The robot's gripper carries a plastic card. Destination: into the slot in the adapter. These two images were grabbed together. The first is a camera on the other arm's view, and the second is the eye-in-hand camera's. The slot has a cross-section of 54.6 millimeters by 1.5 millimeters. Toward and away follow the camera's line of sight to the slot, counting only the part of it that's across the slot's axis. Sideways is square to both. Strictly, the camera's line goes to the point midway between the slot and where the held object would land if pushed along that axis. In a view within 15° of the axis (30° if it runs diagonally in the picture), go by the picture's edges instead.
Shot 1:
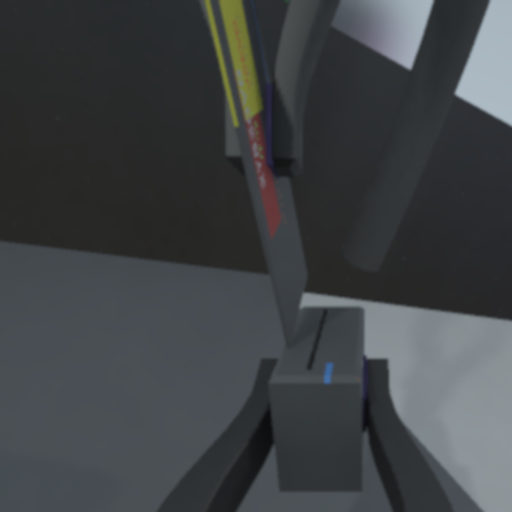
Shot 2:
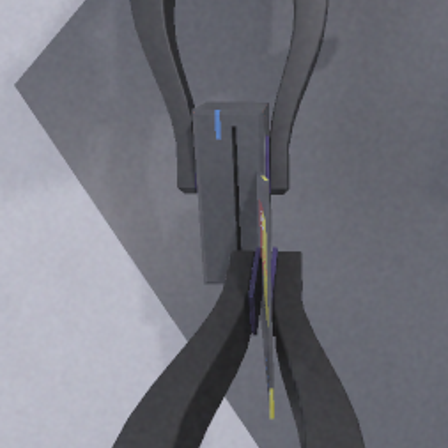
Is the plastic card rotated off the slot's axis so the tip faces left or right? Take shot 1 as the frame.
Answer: right
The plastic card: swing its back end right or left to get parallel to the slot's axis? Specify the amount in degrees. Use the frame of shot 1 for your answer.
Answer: right, 7°
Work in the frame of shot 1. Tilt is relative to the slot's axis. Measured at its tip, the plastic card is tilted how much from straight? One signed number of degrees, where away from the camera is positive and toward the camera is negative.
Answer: +8°
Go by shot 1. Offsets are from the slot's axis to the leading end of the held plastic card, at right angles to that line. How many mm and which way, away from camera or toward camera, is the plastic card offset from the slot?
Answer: 15.2 mm away from the camera.
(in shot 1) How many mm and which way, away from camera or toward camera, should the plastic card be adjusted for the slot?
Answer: 15.2 mm toward the camera.
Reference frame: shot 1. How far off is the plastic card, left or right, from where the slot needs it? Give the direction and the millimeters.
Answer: 6.0 mm left
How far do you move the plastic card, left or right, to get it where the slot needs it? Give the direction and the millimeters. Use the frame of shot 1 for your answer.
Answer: 6.0 mm right
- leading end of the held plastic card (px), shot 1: x=298, y=308
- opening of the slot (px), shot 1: x=318, y=334
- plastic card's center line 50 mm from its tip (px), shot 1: x=265, y=150
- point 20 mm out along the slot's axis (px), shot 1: x=315, y=272
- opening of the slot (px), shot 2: x=237, y=203
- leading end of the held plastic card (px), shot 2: x=259, y=244
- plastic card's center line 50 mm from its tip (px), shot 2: x=264, y=272
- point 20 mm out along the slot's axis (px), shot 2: x=230, y=218
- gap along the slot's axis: 4.4 mm
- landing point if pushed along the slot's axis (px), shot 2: x=260, y=241
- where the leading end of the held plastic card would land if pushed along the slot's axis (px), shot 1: x=299, y=320
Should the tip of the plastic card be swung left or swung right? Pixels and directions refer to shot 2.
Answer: It should be swung right.
